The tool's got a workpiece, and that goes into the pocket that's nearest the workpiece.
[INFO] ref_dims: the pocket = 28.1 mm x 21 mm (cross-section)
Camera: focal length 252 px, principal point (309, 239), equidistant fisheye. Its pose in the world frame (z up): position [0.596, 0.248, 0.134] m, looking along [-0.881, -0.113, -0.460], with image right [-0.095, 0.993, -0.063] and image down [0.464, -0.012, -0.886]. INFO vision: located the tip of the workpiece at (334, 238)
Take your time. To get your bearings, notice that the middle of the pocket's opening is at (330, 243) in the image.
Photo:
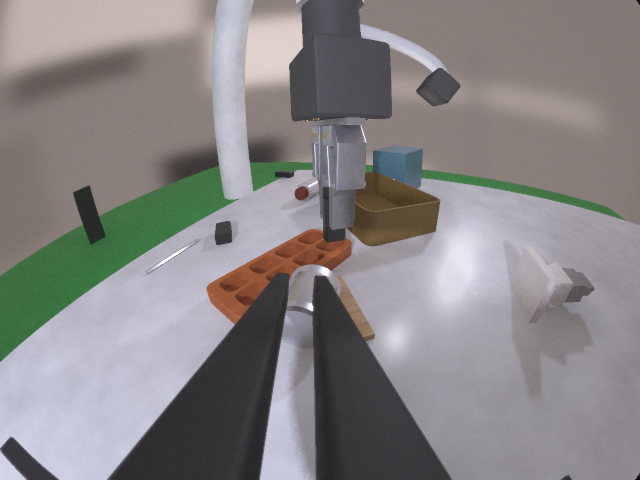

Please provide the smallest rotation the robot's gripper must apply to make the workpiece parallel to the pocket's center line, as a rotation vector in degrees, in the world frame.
[1, 3, 0]

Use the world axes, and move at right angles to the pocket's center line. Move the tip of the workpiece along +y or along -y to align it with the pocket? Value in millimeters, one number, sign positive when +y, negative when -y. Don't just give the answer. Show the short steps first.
Move right ≈ -4.1 mm, along [-0.02, 1.00, 0.00]
Move to the far side ≈ -2.2 mm, along [-1.00, -0.02, 0.00]
y: -4.1 × 1.0 + -2.2 × -0.02 = -4.1 mm
So: -4.1

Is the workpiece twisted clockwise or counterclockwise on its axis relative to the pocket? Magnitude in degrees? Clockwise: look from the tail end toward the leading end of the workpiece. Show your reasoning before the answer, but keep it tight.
Across its leading end, its midline runs from (325, 240) to (342, 237)
Matched to the pocket, that would run from (328, 242) to (339, 235)
So it's rolled about 33° clockwise
So: 33 deg clockwise

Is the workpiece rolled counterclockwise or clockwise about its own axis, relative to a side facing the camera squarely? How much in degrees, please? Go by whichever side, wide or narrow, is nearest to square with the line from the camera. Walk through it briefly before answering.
Across its leading end, its midline runs from (325, 240) to (342, 237)
Square to the camera, that would run from (324, 238) to (343, 238)
So it's rolled about 20° counterclockwise
So: 20 deg counterclockwise

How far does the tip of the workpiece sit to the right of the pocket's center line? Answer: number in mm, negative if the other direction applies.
+4.1

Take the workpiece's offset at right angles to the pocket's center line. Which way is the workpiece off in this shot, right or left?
It's off to the right.

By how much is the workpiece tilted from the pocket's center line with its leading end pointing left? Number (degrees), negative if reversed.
+1

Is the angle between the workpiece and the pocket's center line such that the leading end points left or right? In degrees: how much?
1 deg left

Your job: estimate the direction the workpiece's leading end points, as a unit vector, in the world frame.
[0.04, -0.02, -1.00]

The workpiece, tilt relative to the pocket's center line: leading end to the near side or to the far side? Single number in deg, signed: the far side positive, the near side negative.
-2

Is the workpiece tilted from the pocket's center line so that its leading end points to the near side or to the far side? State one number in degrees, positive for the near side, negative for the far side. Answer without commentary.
+2

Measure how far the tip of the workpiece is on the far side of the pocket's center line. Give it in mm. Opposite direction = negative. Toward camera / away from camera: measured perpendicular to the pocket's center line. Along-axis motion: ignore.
+2.2

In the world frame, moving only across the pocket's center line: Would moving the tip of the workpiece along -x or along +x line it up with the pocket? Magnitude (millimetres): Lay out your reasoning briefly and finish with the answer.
Move right ≈ -4.1 mm, along [-0.02, 1.00, 0.00]
Move to the far side ≈ -2.2 mm, along [-1.00, -0.02, 0.00]
x: -4.1 × -0.02 + -2.2 × -1.0 = 2.3 mm
So: 2.3 mm +x
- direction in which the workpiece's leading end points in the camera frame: [0.04, 0.91, 0.42]
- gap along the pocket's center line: 4.4 mm
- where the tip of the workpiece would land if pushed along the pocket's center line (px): (334, 242)
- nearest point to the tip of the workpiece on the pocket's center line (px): (330, 239)
